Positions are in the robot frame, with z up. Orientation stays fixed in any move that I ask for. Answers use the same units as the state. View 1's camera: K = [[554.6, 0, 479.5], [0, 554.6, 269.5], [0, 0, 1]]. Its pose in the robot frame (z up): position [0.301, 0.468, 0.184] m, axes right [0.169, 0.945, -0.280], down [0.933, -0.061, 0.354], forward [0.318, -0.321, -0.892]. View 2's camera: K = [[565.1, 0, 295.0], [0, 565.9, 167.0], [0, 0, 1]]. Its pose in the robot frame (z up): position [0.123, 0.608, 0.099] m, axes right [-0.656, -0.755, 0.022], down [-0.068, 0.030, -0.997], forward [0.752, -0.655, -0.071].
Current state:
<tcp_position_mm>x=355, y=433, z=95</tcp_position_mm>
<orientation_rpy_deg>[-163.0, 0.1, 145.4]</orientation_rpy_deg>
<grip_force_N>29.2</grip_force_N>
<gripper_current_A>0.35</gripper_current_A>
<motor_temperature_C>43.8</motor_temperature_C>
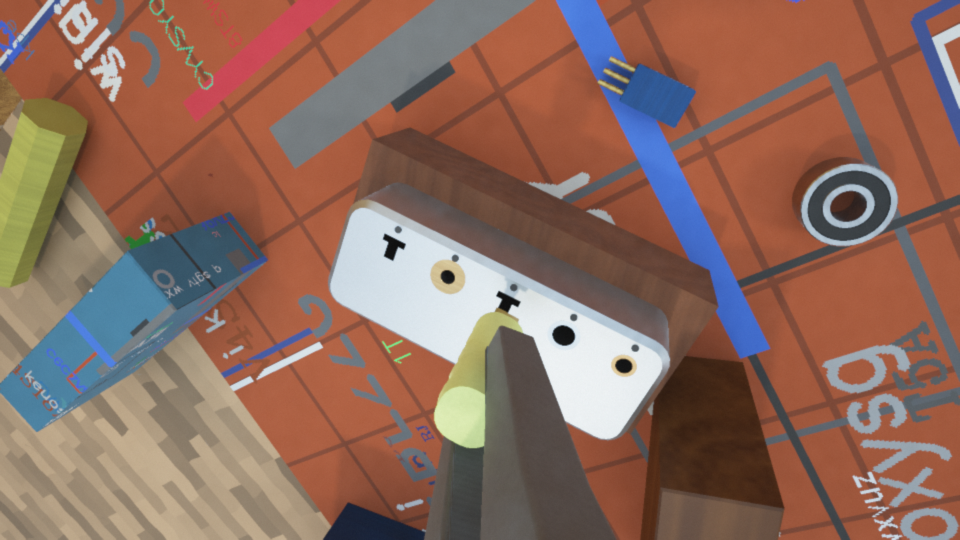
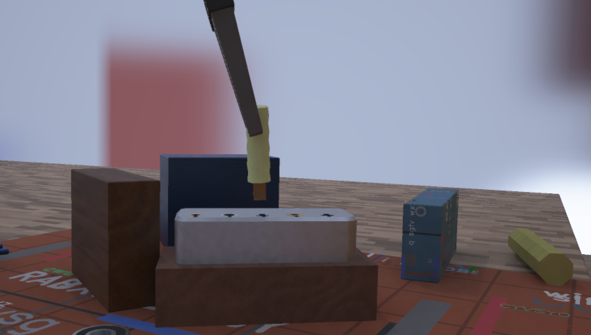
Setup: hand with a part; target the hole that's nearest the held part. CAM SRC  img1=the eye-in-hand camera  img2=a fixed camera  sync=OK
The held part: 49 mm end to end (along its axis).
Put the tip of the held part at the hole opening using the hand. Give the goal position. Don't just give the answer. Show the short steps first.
Now at x=355, y=433, z=95
Move by x=-1, y=-1, z=-9
x: 355 - 1 = 354
y: 433 - 1 = 432
z: 95 - 9 = 86
Answer: x=354, y=432, z=86
